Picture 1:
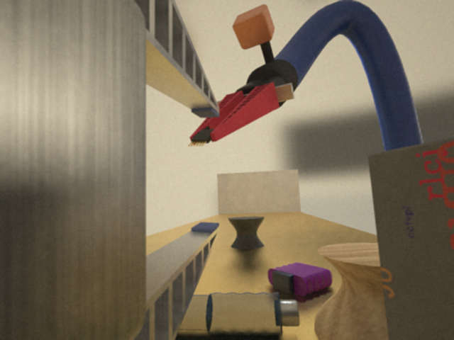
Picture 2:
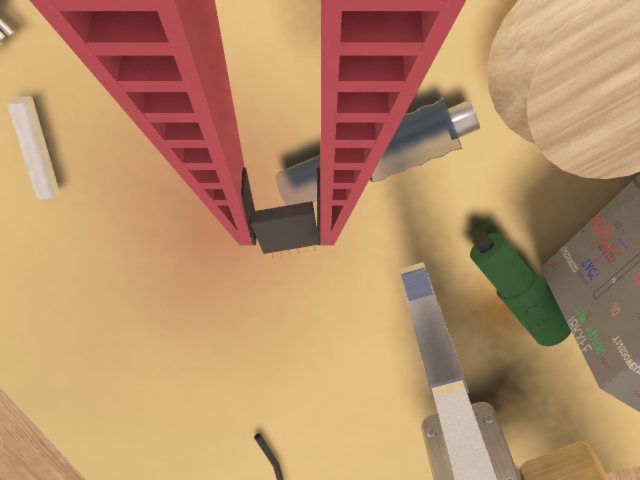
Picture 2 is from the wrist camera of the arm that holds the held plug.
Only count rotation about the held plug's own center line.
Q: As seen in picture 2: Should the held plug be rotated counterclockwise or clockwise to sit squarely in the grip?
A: clockwise

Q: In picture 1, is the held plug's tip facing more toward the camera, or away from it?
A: toward

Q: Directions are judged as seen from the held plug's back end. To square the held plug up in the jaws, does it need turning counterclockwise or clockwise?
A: clockwise

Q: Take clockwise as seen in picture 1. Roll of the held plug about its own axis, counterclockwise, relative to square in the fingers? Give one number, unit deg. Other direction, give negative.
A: -9
